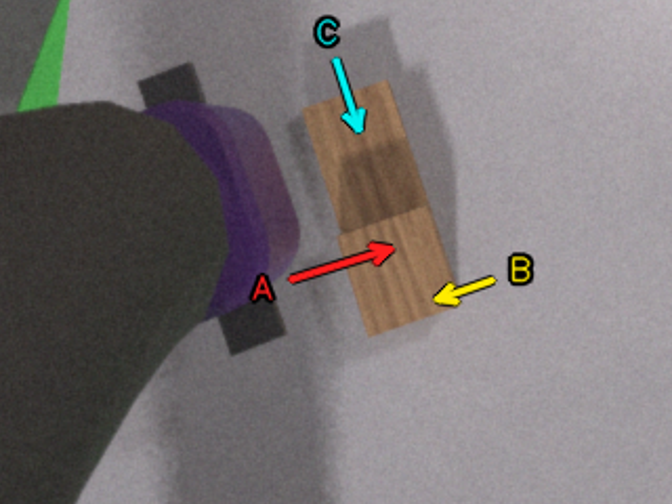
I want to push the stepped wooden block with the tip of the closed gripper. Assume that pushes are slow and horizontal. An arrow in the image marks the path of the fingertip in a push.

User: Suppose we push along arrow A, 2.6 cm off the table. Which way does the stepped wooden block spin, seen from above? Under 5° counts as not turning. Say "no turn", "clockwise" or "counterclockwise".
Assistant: counterclockwise
